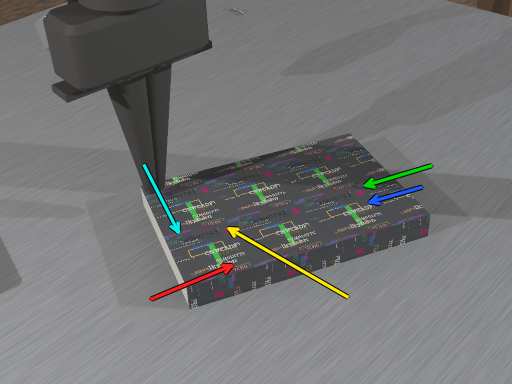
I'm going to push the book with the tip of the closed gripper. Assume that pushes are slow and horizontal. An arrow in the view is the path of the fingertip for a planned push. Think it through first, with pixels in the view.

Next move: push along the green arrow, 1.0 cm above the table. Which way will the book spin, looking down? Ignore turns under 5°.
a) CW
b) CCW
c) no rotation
Center of mass: (279, 210)
Path: (431, 165) to (365, 185)
Looking along the push, its line passes 0.1 cm left of the center of mass.
That leaves almost no lever to turn it.
Answer: c
